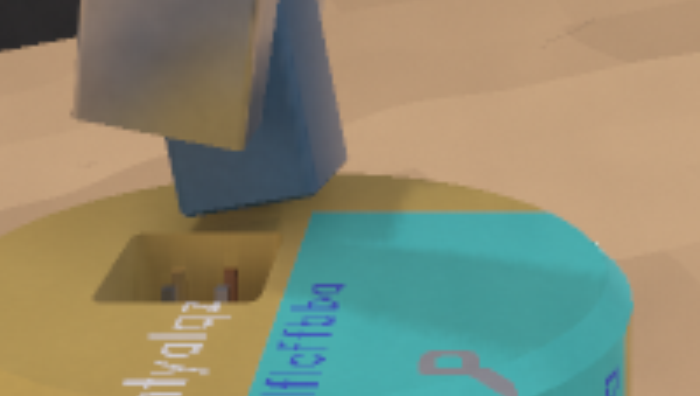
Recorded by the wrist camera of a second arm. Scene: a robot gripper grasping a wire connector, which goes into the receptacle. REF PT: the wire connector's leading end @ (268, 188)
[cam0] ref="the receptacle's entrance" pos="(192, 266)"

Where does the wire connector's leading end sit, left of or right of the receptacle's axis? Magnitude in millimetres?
Right, 5 mm
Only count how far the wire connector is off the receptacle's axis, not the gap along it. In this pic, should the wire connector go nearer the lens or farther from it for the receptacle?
Nearer
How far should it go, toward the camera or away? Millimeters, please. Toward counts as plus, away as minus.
+9 mm
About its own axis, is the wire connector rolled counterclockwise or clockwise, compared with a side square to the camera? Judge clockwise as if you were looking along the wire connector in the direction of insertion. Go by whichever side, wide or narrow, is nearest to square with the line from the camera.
Clockwise
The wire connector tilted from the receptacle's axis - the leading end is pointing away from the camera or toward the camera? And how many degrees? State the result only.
Toward, 8°
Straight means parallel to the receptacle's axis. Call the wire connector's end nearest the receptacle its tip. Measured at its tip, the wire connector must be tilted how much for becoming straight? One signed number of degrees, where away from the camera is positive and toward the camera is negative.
+8°
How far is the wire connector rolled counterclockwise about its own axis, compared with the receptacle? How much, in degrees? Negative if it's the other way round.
-4
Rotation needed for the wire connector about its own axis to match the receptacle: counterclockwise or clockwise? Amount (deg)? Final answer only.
Counterclockwise, 4°
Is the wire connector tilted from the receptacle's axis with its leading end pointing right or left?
Right
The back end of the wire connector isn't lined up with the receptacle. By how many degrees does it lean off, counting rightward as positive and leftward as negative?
-9°
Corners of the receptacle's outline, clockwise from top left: (134, 232), (285, 232), (258, 303), (87, 303)
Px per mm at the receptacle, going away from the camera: 6.1
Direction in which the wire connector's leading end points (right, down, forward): [0.18, 0.98, 0.12]
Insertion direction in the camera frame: [0.00, 0.97, 0.23]
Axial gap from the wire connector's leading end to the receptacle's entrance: 1 mm
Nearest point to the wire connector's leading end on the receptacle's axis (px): (191, 243)
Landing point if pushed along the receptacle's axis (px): (269, 209)
